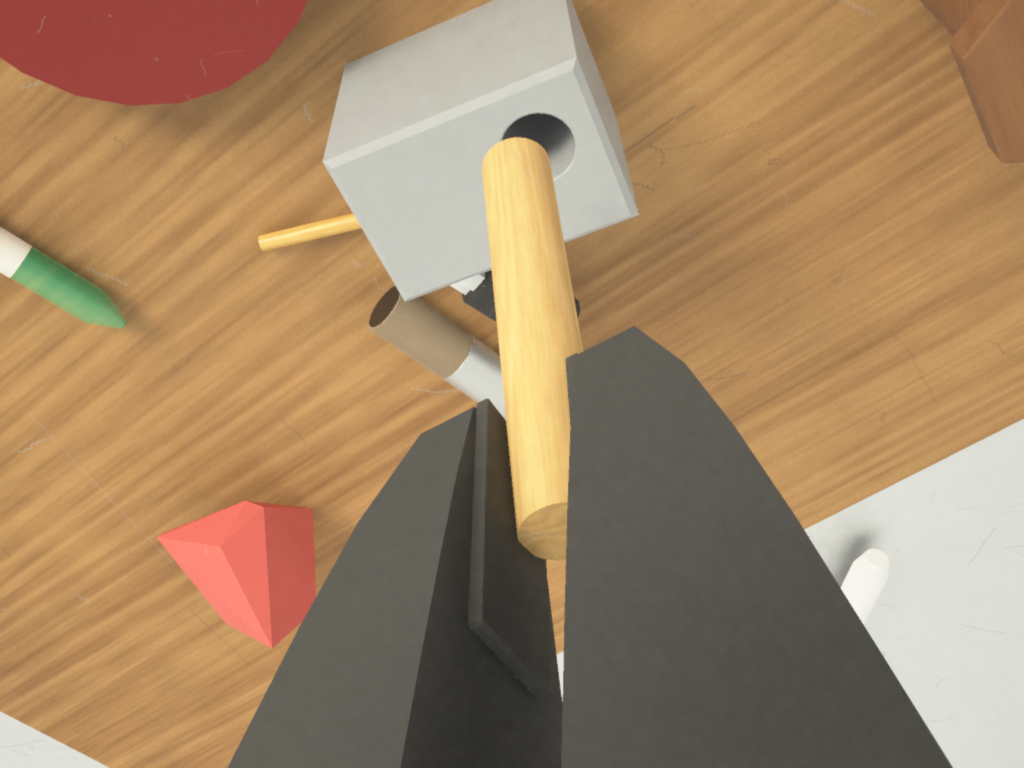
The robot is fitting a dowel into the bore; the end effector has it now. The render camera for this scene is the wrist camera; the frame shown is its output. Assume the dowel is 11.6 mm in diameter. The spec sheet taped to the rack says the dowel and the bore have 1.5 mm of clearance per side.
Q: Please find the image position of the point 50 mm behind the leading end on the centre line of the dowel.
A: (544, 375)
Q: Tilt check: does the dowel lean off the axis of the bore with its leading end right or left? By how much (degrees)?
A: left, 2°
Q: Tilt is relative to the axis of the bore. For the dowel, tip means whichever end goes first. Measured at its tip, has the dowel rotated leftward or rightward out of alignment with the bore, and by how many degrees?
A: Leftward, 2°
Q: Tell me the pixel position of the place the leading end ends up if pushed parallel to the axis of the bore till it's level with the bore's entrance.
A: (511, 102)
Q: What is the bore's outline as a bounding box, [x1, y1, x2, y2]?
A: [500, 114, 575, 182]
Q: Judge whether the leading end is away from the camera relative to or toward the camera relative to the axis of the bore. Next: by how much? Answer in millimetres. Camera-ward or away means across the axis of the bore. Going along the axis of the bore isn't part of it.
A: toward, 10.0 mm
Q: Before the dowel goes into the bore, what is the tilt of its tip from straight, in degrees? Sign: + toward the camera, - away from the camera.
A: +7°
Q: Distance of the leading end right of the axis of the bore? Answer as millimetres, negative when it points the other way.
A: -4.3
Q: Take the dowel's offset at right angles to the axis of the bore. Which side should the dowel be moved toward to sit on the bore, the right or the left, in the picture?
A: right
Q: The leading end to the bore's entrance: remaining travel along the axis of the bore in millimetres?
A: 25.8 mm
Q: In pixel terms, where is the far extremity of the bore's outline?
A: (540, 182)
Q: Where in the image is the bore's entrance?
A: (538, 149)
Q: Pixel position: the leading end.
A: (516, 167)
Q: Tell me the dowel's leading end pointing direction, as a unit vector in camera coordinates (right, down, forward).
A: [-0.07, -0.71, 0.70]
